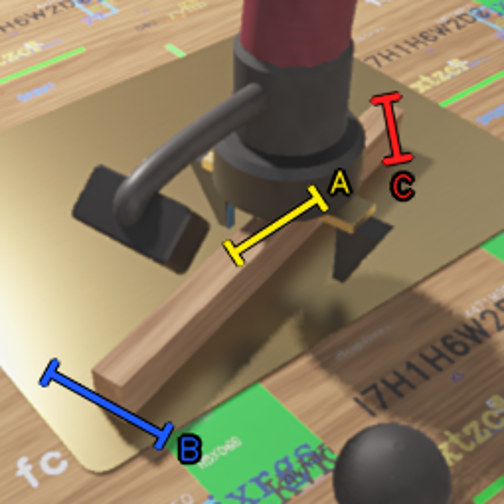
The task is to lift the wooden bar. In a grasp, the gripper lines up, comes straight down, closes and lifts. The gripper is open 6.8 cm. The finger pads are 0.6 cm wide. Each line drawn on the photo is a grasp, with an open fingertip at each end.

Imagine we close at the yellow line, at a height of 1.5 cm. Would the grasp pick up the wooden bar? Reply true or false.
false
